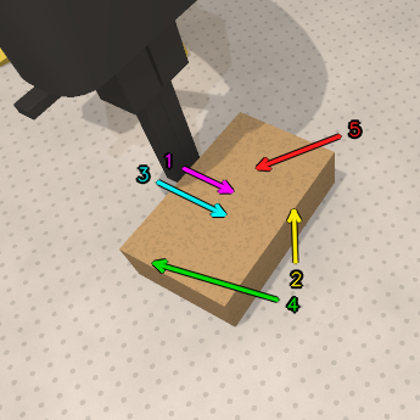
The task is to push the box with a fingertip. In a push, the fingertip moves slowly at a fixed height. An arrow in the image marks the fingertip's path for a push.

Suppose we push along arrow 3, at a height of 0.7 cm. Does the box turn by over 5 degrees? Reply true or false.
false

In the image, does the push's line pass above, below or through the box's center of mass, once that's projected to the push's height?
Through it

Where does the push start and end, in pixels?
From (158, 182) to (223, 214)
